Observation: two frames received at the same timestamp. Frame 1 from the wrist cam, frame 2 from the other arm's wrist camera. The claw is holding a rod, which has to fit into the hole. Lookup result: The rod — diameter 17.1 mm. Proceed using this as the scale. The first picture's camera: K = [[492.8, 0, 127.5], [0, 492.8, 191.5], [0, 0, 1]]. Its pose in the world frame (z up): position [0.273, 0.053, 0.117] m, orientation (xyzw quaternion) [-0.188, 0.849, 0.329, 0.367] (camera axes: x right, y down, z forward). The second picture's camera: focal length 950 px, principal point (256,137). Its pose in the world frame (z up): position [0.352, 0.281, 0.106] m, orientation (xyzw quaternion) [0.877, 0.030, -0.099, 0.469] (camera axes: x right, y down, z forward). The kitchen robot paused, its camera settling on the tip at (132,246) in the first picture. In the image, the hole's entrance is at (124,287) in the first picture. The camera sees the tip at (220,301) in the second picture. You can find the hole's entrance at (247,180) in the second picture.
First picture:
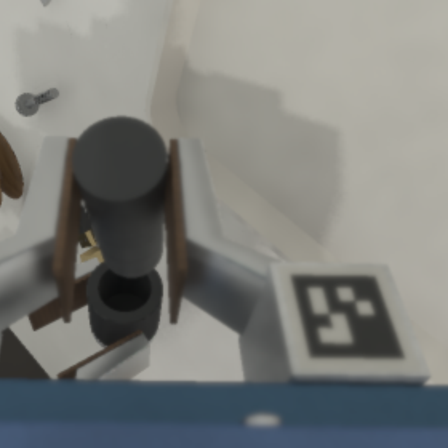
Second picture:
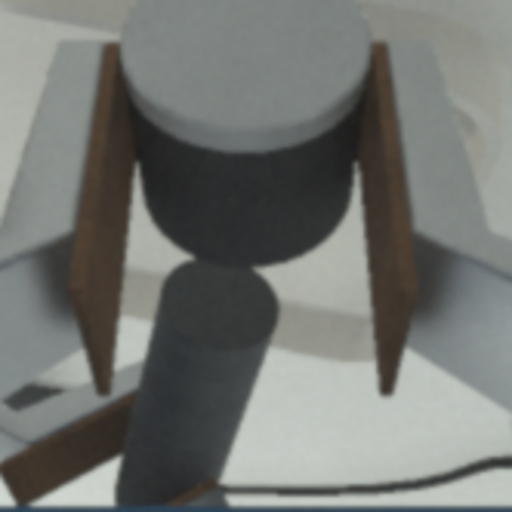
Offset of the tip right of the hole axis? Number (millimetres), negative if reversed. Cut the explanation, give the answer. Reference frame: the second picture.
-3.9
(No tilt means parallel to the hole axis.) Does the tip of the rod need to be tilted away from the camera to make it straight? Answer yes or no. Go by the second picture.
no
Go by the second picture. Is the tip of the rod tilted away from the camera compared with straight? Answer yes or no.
yes
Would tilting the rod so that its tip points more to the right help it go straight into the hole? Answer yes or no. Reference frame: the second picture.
no
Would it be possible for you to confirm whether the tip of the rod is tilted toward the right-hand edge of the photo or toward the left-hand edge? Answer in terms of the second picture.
It is tilted toward the right-hand edge.
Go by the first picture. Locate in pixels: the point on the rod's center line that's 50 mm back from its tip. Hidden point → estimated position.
(119,161)
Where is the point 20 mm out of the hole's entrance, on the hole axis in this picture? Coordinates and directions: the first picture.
(125,252)
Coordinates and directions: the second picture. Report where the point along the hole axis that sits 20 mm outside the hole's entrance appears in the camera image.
(248,270)
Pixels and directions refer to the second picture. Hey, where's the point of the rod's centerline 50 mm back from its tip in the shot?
(164,488)
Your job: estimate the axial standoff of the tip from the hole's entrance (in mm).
28.1 mm
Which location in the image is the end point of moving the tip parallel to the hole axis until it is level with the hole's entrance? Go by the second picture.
(214,181)
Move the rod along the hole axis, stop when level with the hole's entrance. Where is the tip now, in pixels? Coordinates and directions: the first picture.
(130,297)
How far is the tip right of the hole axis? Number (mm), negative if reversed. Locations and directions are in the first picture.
1.9
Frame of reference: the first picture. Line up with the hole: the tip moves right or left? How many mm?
left, 1.9 mm
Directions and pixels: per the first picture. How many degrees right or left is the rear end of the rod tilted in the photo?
3° left.
